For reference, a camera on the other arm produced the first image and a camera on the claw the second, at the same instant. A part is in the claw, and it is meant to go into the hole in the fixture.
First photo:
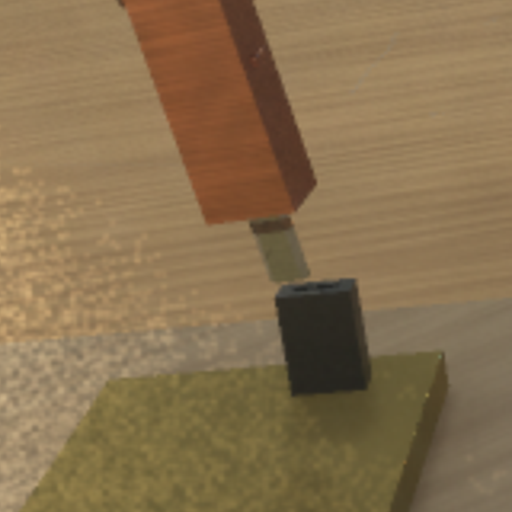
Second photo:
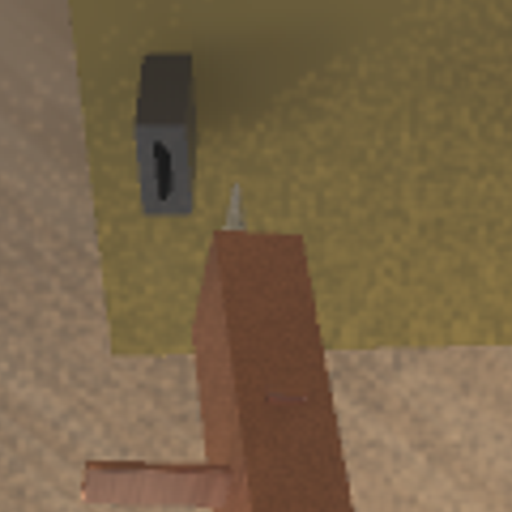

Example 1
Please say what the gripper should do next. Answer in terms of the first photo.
Swing the part's tail end 9 degrees right and 4 degrees away from the camera, pivoting on its tip. Roll it 13 degrees counterclockwise, as seen from its tail end. Shift the part 2.3 mm right and 4.5 mm away from the camera. Then push it straight in.
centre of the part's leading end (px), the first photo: (289,280)
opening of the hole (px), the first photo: (315,287)
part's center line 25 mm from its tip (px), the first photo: (203,40)
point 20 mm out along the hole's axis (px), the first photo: (281,89)
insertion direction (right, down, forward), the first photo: [0.15, 0.96, 0.23]
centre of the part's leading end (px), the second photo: (233,204)
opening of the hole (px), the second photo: (163,171)
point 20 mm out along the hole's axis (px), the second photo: (146,347)
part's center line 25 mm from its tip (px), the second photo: (275,480)
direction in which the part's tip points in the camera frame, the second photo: [-0.12, -0.70, 0.71]
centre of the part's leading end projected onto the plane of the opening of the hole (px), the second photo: (234,182)
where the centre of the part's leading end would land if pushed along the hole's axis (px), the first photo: (294,307)
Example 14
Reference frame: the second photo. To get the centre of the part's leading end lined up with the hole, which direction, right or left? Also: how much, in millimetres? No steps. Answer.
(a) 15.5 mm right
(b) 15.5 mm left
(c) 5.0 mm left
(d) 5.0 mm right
c
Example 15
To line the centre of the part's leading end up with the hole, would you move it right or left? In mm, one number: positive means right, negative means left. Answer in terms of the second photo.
-5.0
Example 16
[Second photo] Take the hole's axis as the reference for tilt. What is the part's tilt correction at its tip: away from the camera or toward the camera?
The tip needs 7° away from the camera.
